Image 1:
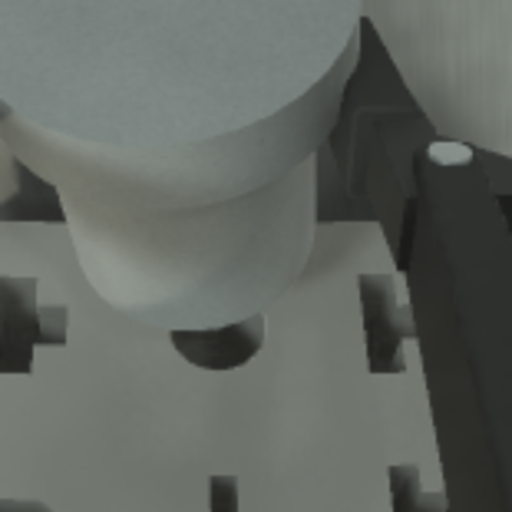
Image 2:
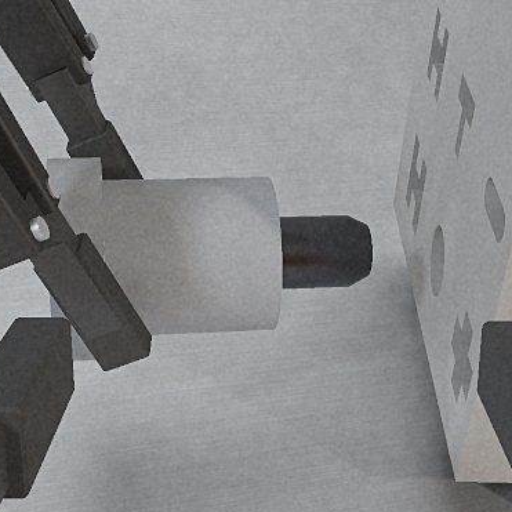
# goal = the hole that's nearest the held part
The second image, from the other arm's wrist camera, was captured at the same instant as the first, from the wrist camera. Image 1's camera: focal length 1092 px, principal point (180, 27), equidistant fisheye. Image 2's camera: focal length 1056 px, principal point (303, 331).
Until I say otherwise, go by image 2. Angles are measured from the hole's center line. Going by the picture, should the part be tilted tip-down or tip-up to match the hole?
tip-down

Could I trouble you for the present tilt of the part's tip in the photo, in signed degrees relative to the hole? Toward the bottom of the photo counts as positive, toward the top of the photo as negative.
-4°

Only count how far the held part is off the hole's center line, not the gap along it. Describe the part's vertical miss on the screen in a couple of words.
Too far up

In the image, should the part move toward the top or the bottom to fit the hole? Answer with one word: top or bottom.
bottom

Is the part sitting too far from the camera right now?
No

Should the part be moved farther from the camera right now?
Yes

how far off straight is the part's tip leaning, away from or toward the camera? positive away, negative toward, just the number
+5°

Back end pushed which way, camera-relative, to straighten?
Away from the camera.
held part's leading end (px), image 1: (205, 300)
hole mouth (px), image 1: (217, 325)
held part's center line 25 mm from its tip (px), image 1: (194, 224)
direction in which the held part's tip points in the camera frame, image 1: [0.09, 0.69, 0.72]
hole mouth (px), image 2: (436, 261)
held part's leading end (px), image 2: (366, 250)
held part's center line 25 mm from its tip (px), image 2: (270, 253)
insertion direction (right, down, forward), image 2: [1.00, 0.03, 0.09]
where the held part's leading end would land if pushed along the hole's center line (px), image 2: (440, 253)
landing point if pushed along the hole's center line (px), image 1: (200, 347)
